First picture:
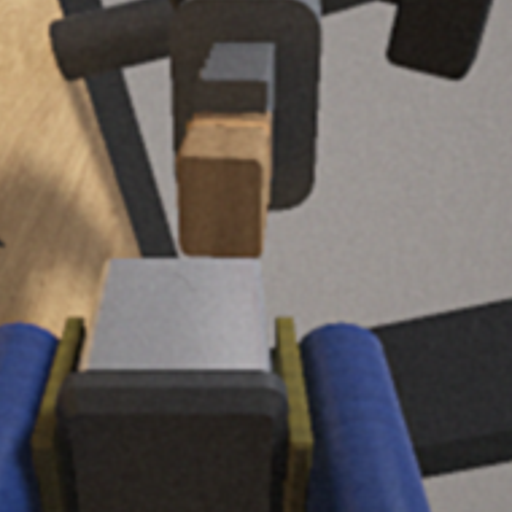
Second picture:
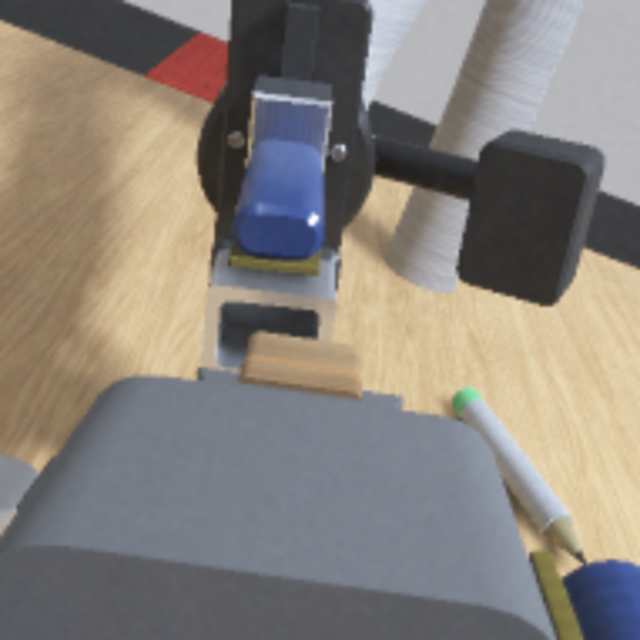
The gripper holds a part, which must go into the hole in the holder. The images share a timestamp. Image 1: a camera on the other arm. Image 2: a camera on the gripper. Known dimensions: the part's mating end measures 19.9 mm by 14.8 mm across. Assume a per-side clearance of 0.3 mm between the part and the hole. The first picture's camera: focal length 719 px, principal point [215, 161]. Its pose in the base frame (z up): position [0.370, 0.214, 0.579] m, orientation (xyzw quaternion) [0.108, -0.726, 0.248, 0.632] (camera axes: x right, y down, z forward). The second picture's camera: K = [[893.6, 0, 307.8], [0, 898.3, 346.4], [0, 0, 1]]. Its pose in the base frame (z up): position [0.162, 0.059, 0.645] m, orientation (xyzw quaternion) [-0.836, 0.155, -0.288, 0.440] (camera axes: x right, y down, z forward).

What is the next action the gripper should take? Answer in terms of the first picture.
Swing the part's rear end 7 deg left and 3 deg towards the camera, pivoting on its leading end. Shift the part 5.0 mm left and 7.1 mm away from the camera. Then guide it straight in.
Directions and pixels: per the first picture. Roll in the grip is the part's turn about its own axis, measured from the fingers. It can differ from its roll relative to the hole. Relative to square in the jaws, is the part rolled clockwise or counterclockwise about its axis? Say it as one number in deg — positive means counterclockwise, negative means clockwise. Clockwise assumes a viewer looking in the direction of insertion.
-7
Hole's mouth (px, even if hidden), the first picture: [183, 336]
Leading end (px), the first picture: [219, 209]
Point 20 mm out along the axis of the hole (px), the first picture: [188, 256]
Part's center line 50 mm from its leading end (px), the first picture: [244, 110]
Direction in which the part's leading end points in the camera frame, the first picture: [-0.12, 0.40, -0.91]
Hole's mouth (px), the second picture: [267, 339]
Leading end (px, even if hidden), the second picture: [301, 375]
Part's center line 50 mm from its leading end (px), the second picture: [282, 516]
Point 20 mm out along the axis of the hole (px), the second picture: [262, 386]
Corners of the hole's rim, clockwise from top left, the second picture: [220, 299], [321, 310], [312, 377], [215, 366]
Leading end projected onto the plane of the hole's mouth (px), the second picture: [303, 320]
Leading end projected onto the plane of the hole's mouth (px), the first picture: [220, 296]
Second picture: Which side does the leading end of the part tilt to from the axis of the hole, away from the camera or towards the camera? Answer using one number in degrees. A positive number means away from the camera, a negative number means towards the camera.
7
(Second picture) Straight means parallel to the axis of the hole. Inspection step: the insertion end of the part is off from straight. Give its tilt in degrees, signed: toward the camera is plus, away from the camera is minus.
-7°
